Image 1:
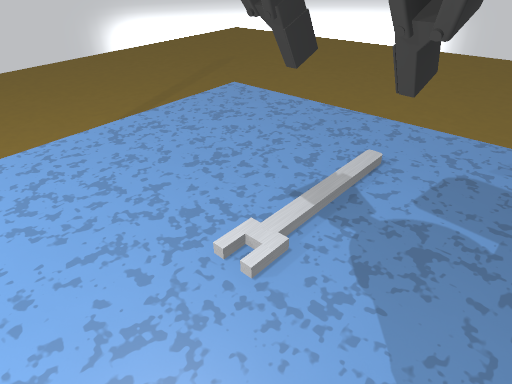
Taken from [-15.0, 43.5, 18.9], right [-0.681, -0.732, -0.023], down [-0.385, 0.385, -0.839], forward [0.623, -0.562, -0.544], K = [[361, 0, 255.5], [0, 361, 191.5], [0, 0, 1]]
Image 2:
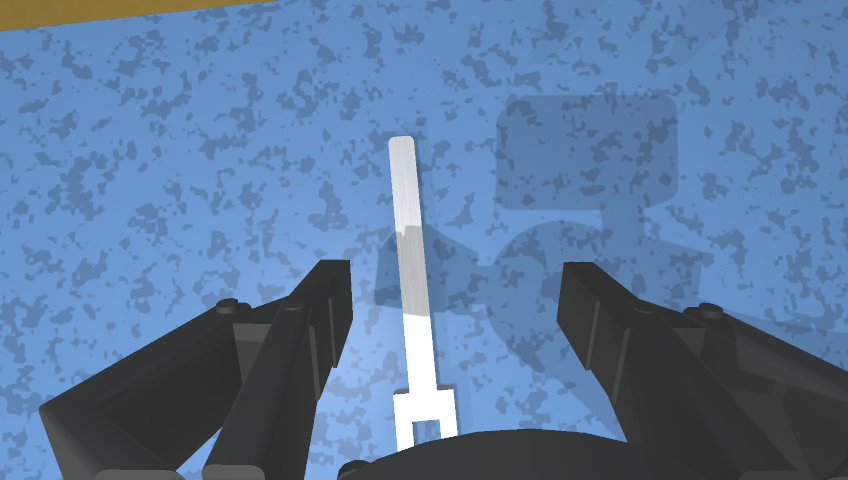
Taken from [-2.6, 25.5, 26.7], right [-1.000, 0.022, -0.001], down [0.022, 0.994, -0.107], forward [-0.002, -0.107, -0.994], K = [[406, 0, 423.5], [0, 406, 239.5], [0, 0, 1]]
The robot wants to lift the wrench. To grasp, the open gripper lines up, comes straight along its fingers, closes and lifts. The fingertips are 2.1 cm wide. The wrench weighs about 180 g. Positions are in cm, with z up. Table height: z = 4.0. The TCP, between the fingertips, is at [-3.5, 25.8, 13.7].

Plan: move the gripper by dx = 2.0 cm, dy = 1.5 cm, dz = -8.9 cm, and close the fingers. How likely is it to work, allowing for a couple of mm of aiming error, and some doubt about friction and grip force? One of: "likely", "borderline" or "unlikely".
likely
